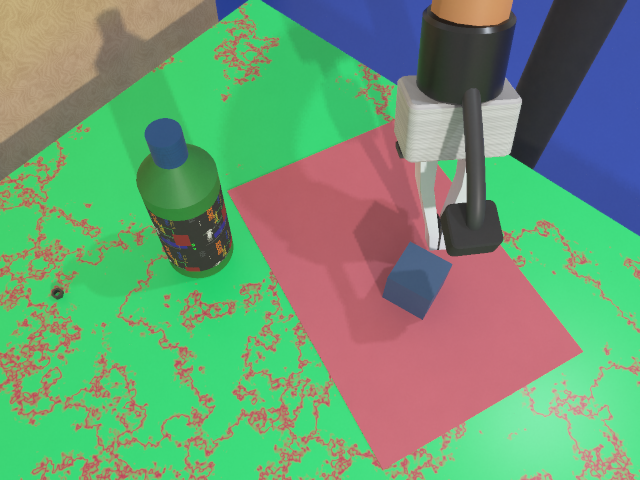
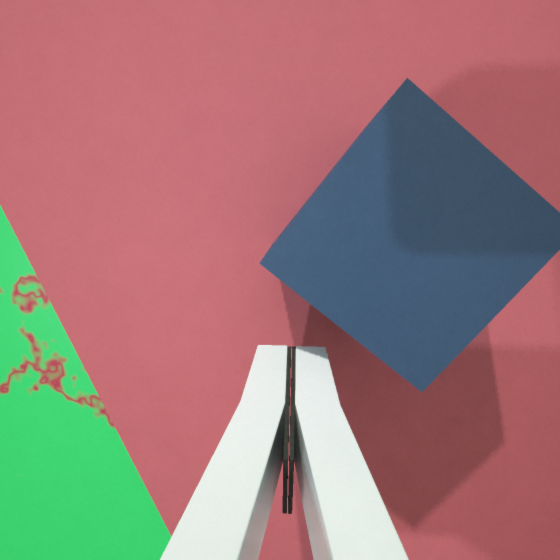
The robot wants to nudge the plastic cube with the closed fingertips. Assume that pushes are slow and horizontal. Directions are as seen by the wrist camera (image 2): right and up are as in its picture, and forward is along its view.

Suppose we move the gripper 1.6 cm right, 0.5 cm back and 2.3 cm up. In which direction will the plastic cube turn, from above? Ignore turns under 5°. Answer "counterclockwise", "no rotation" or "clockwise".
no rotation

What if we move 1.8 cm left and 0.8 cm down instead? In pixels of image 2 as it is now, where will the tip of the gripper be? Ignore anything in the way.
[220, 402]

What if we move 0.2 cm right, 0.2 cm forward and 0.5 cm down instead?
[297, 391]

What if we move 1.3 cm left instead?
[242, 372]

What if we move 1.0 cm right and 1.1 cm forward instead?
[324, 363]

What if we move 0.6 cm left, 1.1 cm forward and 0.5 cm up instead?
[270, 347]

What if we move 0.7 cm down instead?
[290, 398]
